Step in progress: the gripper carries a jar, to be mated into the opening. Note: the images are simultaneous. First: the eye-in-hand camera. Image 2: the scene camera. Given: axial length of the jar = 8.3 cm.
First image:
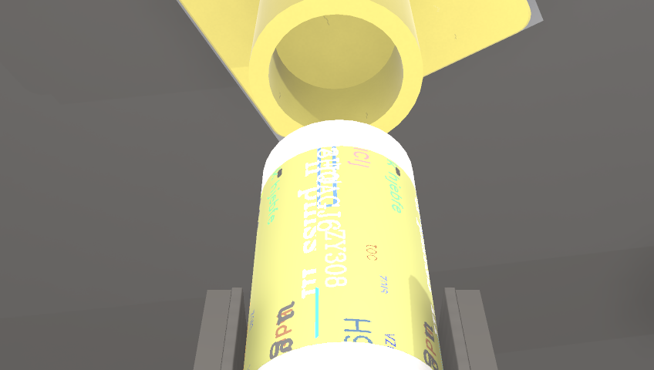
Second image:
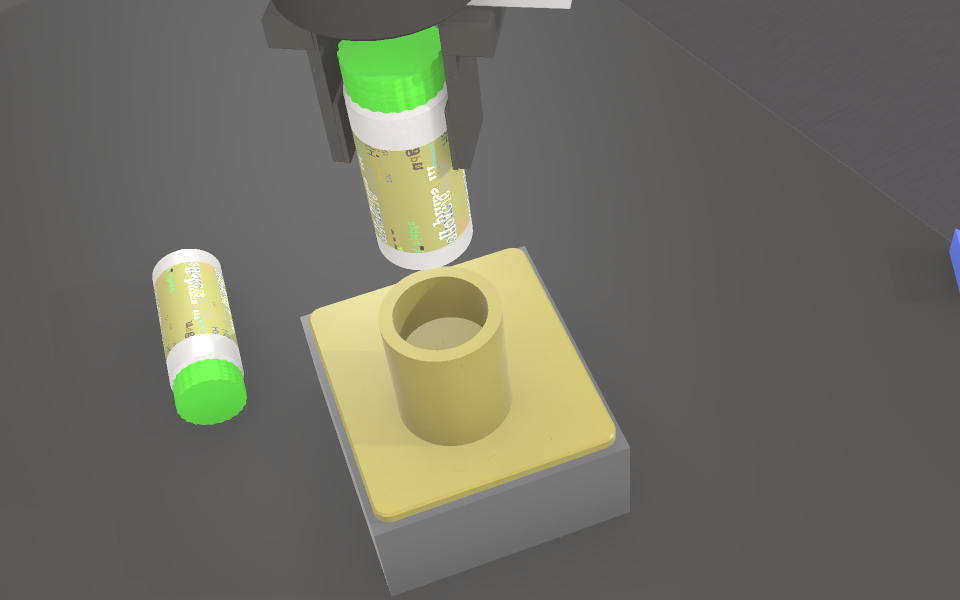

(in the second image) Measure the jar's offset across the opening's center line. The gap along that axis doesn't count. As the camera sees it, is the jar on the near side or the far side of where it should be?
the near side

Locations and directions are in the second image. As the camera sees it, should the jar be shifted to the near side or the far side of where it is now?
the far side

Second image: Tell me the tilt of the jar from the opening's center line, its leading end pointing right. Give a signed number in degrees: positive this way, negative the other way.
0.5

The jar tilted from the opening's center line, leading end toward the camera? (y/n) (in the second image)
no

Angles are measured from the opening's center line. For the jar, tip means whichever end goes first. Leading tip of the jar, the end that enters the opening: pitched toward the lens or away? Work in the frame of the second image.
Away

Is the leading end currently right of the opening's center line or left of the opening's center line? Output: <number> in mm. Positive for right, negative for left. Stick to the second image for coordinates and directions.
0
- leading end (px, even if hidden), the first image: x=337, y=175
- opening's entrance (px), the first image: x=335, y=77
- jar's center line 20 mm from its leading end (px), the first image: x=339, y=240
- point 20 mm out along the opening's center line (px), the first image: x=336, y=118
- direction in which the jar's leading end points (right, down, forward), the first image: [0.00, -0.65, 0.76]
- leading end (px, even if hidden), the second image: x=425, y=237
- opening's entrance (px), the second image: x=440, y=312
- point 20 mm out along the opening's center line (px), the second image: x=433, y=275
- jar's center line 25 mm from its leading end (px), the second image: x=416, y=186
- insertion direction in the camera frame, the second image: [0.09, 0.65, 0.75]
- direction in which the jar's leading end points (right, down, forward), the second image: [0.09, 0.62, 0.78]
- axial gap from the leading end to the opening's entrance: 41 mm
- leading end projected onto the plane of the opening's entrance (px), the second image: x=439, y=314
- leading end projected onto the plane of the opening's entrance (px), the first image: x=335, y=81
